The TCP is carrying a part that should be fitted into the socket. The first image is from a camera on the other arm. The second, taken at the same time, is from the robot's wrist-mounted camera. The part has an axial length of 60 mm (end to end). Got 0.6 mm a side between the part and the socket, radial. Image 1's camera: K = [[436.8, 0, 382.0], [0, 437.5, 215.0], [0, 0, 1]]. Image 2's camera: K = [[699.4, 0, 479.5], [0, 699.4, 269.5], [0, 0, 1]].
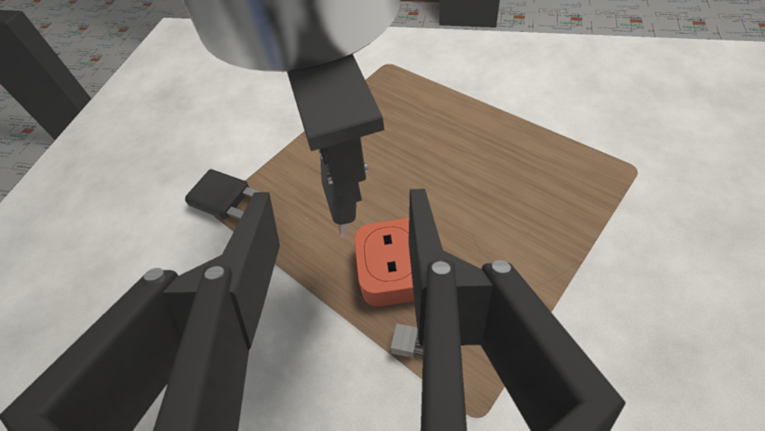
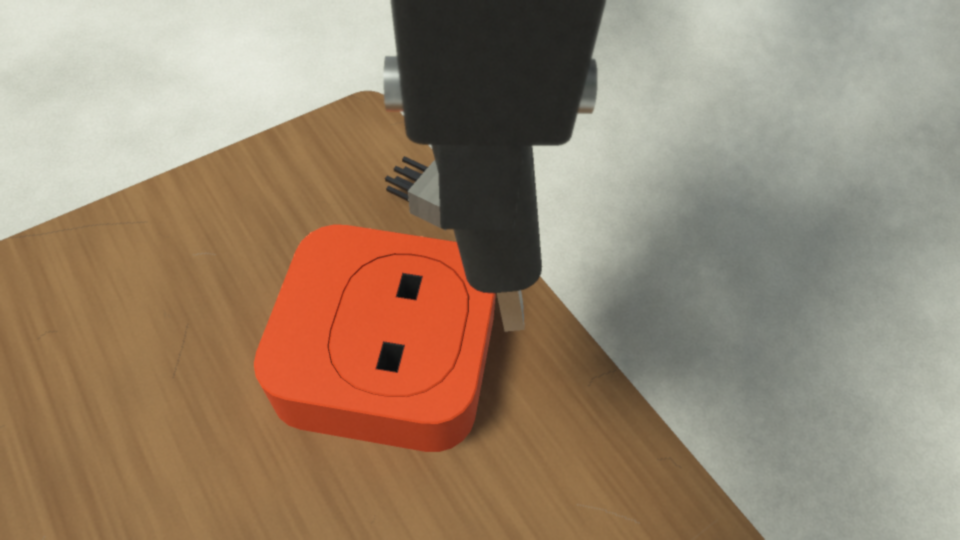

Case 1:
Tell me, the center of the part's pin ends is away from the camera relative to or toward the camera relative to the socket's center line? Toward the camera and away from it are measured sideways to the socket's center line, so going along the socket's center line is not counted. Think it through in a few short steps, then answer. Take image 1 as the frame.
Image 1: tip at (338, 218), socket at (389, 252)
Image 2: tip at (512, 275), socket at (400, 320)
Let g be the gap along the axis, d the offset away from image 1's camera, and s the offset to the right in image 1
s ≈ -28.0 mm
In image 1 it looks 25.8 mm out along the axis: 0.51 g + 0.85 d + 0.08 s = 25.8
In image 2 it looks 6.2 mm out along the axis: 0.5 g - 0.84 d + 0.22 s = 6.2
Solving: g = 39.9 mm, d = 9.0 mm
Answer: Away

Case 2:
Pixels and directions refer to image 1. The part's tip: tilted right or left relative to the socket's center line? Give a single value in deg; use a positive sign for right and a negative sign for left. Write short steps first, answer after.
Tip at (338, 218)
20 mm back along its center line: (338, 199)
If it were straight, that would be at (332, 199)
The difference has a component of 5.7 px right
At about 1.7 px/mm, that's 5.7 / 1.7 = 3.4 mm
Its back end leans asin(3.4 / 20) = 10° that way, so its tip points left
Answer: -10

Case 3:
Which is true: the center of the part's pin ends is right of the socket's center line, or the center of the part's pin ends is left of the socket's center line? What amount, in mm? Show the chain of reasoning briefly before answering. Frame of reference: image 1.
Tip at (338, 218), socket at (389, 252)
Gap along the axis ≈ 39.8 mm
Pushed straight in, it lands at (348, 251)
Its miss has a component of 40.2 px left
Scale that way ≈ 1.44 px/mm
Offset = 40.2 / 1.44 = 27.9 mm
Answer: 27.9 mm left

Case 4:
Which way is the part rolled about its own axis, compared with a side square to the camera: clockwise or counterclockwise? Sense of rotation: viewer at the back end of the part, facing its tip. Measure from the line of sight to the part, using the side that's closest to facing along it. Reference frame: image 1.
Counterclockwise

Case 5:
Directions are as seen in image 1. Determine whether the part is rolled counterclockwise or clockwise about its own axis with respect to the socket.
Counterclockwise

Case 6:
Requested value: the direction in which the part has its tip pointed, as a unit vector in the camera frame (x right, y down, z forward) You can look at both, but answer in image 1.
[-0.08, 0.58, 0.81]

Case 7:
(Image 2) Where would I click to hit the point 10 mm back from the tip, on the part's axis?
(507, 246)

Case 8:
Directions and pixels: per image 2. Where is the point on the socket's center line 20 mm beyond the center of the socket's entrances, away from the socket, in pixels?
(394, 279)

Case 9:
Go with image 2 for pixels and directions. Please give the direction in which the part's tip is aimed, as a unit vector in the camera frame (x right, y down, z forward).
[0.14, 0.59, 0.80]

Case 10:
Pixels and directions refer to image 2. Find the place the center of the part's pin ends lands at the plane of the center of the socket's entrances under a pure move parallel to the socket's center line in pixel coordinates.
(502, 359)

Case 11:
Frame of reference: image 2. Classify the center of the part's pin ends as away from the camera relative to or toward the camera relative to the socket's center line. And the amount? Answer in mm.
12.1 mm toward

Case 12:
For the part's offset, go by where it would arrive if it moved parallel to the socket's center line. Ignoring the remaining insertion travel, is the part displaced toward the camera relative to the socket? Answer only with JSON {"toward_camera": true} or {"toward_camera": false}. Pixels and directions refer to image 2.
{"toward_camera": true}

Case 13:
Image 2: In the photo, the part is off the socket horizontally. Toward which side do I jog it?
The left side
